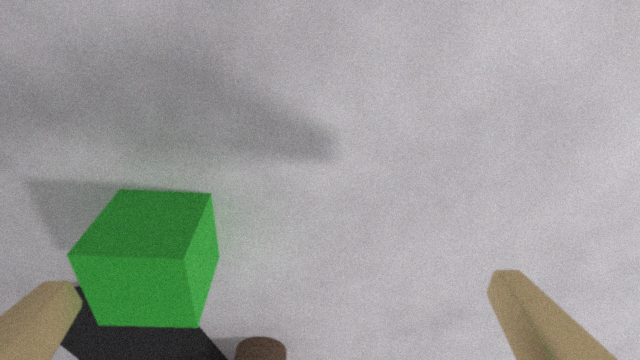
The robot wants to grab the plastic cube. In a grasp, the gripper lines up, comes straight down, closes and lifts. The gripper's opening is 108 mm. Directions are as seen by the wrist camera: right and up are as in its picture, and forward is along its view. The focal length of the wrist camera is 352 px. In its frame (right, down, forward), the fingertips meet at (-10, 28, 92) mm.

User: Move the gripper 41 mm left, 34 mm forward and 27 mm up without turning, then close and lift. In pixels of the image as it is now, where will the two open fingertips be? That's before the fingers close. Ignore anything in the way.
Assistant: (28, 185) and (329, 178)

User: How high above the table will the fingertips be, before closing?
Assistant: 12 mm

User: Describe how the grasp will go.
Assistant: The fingers miss it, and close on air.
